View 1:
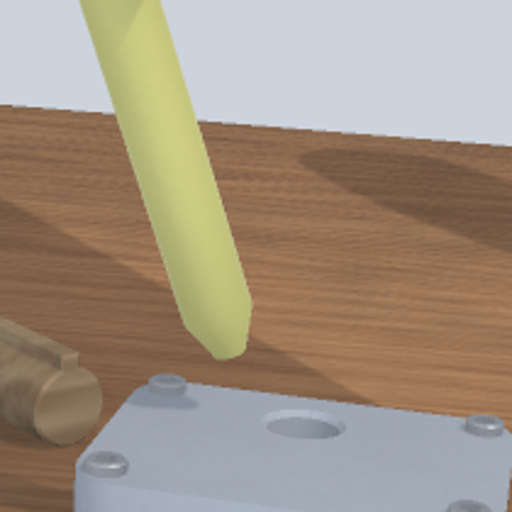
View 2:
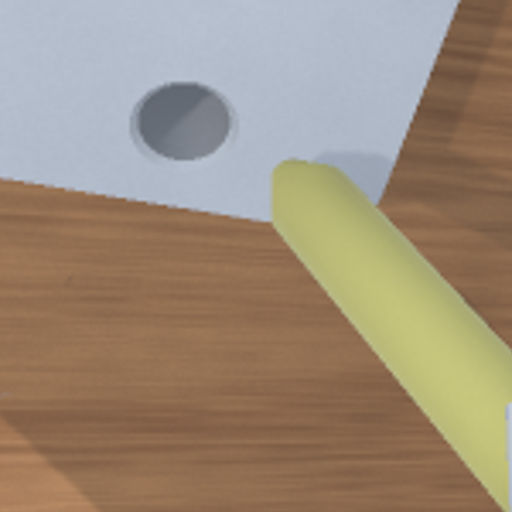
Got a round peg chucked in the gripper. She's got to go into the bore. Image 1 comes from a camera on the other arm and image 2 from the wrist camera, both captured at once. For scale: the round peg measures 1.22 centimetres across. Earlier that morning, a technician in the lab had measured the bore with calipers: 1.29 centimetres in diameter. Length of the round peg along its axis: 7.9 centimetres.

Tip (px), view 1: (230, 353)
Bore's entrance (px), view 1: (303, 423)
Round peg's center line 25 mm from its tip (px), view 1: (186, 213)
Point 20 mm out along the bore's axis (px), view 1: (313, 312)
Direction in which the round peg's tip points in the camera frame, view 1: [0.29, 0.86, 0.42]
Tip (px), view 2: (288, 175)
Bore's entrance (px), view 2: (184, 127)
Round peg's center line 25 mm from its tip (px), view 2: (376, 277)
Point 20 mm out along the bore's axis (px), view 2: (189, 206)
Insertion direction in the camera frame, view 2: [-0.28, -0.57, 0.77]
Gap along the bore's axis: 12 mm
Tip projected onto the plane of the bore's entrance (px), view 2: (280, 131)
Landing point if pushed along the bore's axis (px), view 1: (226, 418)

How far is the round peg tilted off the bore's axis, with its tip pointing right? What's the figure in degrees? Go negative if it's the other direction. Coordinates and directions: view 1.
20

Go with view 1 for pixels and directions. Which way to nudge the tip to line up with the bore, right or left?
Right

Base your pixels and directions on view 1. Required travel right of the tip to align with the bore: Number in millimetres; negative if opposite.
14

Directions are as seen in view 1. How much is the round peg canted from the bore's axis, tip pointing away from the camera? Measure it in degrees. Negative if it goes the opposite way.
1
